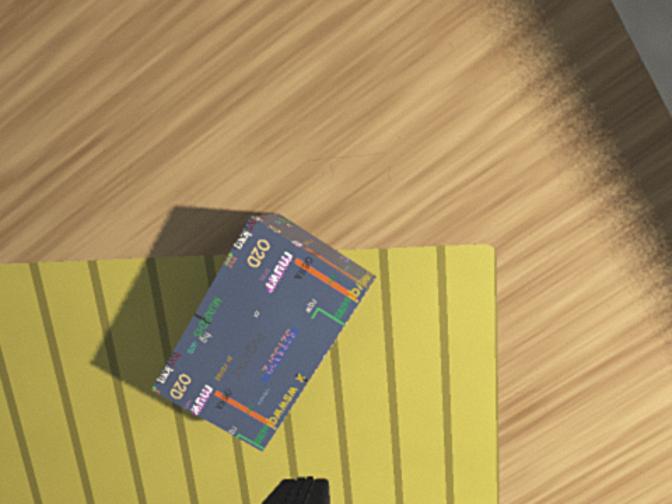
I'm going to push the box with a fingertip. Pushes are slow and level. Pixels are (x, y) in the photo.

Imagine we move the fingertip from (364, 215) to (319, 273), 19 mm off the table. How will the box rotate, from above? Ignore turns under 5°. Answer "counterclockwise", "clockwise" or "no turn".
no turn

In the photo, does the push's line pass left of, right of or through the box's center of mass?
Through it

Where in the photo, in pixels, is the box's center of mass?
(271, 329)
